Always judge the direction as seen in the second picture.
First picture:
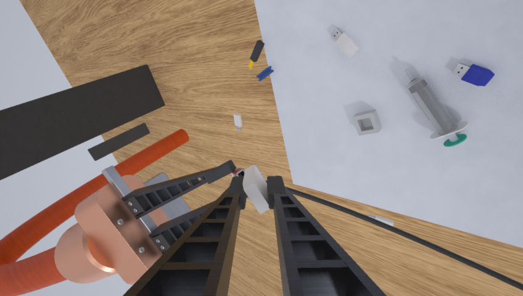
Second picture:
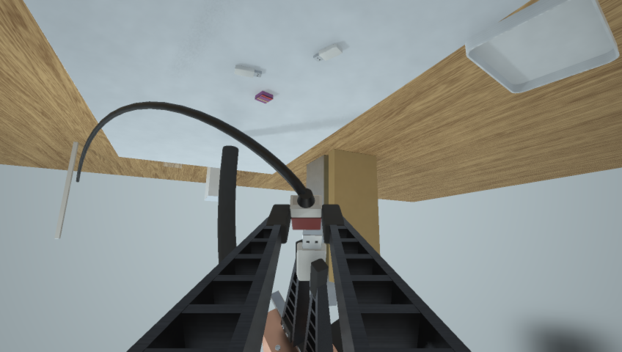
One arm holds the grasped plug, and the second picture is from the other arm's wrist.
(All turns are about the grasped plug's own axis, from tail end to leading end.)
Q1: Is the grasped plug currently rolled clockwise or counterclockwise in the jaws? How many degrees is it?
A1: Clockwise, 31 deg

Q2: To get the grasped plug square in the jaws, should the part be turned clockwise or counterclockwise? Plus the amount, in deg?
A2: Counterclockwise, 31 deg
